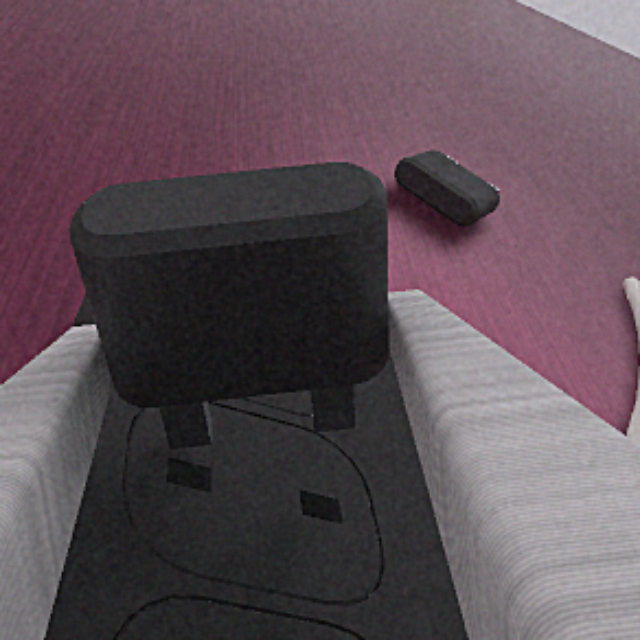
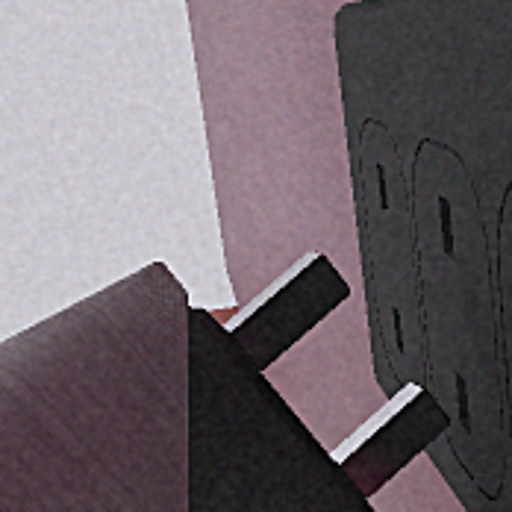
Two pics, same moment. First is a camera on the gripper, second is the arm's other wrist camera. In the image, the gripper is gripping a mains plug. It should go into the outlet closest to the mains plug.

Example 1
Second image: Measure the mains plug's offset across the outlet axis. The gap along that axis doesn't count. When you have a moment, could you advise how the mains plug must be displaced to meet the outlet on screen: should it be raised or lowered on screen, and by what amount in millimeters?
Raised, 1.0 mm

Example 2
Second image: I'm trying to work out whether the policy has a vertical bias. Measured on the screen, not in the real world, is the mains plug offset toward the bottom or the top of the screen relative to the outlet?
Bottom

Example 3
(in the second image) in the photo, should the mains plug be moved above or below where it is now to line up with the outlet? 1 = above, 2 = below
1

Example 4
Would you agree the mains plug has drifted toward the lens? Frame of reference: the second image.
No

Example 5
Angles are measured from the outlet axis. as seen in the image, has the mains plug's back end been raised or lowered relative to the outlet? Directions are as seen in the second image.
it's been lowered.

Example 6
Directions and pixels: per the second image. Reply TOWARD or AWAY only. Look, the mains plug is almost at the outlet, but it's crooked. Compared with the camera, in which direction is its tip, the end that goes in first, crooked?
AWAY

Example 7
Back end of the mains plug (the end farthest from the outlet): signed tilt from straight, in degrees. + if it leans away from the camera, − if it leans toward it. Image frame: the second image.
-3°

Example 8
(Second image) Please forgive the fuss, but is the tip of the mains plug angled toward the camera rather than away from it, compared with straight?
No
